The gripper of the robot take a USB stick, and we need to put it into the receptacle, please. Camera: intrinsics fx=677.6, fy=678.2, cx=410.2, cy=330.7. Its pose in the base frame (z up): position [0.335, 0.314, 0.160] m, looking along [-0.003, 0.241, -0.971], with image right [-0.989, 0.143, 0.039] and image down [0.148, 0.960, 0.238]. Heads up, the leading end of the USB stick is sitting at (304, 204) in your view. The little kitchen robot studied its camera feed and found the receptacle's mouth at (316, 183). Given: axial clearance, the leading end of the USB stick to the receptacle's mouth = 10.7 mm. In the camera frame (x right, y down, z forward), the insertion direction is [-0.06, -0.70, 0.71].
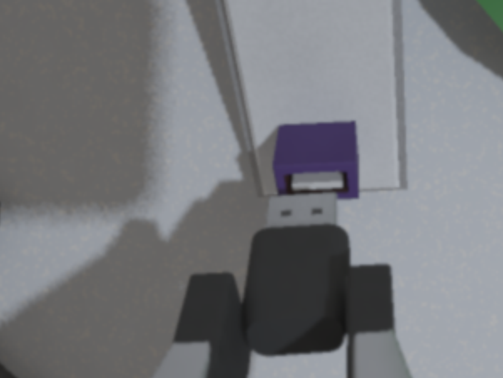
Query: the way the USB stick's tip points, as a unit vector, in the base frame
[-0.03, -0.51, -0.86]

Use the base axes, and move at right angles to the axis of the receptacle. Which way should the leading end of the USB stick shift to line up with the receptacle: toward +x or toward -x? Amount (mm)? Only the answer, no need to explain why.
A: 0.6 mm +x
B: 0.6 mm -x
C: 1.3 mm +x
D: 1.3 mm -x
D

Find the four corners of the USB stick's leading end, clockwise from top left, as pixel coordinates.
(269, 196), (336, 191), (338, 212), (273, 217)

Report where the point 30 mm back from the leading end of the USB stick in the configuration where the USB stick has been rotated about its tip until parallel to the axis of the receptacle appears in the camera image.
(293, 318)

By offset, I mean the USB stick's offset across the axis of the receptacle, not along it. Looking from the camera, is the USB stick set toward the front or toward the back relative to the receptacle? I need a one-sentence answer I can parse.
It is set toward the front.

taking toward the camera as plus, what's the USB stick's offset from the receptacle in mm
+2.2 mm

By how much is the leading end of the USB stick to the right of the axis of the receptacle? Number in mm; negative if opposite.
-1.9

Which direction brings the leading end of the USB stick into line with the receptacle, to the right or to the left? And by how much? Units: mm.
Right, 1.9 mm

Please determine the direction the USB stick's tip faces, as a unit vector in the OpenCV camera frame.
[-0.08, -0.70, 0.71]

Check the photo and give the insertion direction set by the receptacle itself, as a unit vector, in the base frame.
[-0.05, -0.51, -0.86]

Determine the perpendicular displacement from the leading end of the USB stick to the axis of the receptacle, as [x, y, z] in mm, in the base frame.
[-1.3, 2.3, -1.3]

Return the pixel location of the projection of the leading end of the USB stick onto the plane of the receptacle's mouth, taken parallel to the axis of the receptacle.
(307, 172)

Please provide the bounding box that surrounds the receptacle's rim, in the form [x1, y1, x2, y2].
[283, 171, 349, 196]

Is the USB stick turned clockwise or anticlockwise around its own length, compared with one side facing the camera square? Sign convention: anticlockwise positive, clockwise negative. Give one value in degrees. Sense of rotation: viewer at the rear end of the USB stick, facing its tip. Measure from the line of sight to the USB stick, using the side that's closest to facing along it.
11

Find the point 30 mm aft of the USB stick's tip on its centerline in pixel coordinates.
(297, 318)
